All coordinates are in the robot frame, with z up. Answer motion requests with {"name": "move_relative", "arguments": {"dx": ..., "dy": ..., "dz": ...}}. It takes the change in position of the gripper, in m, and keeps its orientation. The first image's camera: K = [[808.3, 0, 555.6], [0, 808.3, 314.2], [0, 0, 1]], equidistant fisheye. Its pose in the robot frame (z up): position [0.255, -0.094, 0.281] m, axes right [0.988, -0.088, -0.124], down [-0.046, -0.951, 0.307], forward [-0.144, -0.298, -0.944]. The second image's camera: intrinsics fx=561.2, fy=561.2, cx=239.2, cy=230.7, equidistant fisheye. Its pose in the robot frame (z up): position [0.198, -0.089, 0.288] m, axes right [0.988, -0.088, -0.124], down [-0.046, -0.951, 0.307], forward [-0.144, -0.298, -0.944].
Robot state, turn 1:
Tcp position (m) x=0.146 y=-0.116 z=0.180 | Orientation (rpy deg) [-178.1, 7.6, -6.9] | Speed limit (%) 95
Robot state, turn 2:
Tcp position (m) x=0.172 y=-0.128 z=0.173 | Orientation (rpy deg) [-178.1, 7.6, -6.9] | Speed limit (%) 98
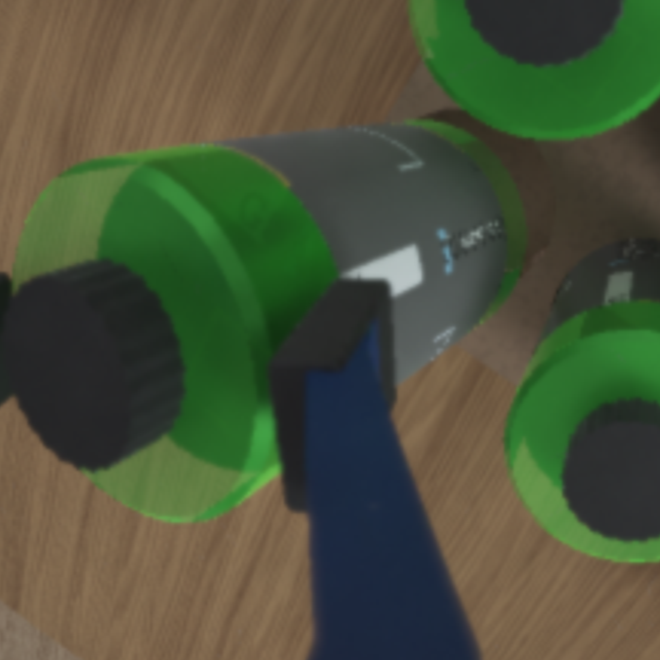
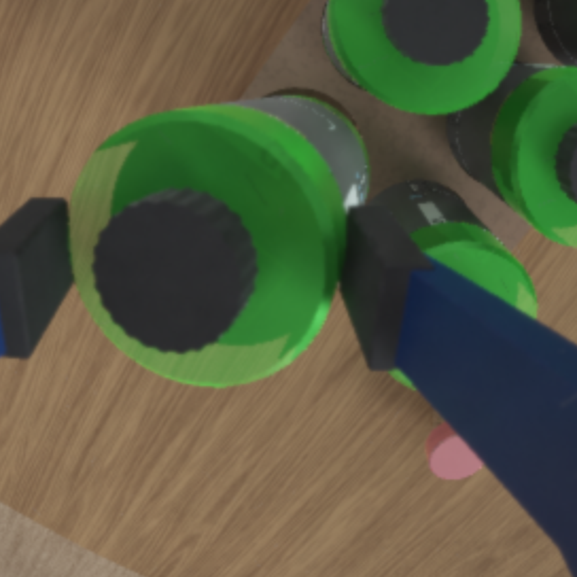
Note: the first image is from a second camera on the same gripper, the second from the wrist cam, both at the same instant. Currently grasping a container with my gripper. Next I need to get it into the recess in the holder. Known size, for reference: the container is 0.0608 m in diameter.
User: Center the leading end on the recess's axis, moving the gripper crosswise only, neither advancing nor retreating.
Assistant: {"name": "move_relative", "arguments": {"dx": 0.000, "dy": 0.000, "dz": 0.000}}
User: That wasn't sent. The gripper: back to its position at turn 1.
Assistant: {"name": "move_relative", "arguments": {"dx": -0.026, "dy": 0.012, "dz": 0.007}}
